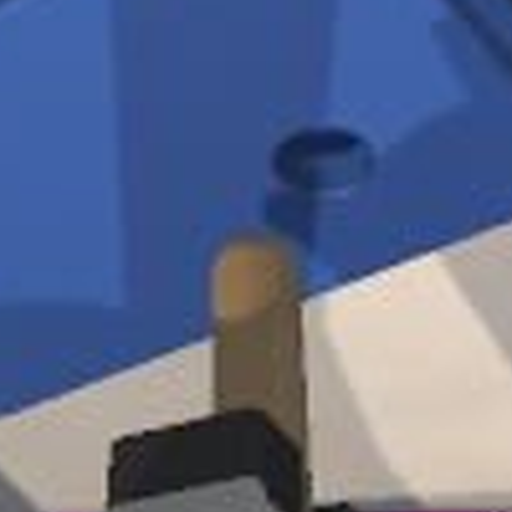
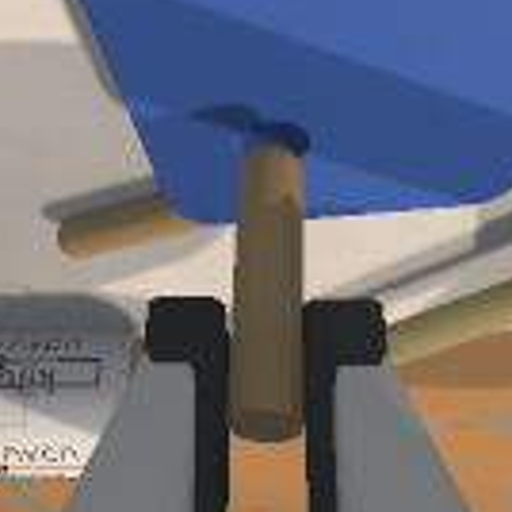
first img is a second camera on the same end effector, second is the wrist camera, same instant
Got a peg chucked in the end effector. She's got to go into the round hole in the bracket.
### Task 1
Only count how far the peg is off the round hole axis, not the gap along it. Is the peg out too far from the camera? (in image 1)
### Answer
Yes
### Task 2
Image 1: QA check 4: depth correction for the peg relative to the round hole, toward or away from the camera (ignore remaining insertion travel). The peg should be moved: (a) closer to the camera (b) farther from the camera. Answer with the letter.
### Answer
a
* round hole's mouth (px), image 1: x=323, y=163
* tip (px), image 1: x=255, y=242
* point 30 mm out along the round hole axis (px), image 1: x=341, y=489
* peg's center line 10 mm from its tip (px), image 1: x=258, y=345
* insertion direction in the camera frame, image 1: [0.07, -0.73, 0.68]
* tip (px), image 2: x=271, y=150
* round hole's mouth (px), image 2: x=274, y=143
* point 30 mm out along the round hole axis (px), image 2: x=278, y=380
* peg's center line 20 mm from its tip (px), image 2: x=267, y=312
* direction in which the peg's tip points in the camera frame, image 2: [0.10, -0.73, 0.68]
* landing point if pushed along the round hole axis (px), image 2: x=271, y=109
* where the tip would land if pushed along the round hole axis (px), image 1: x=254, y=187
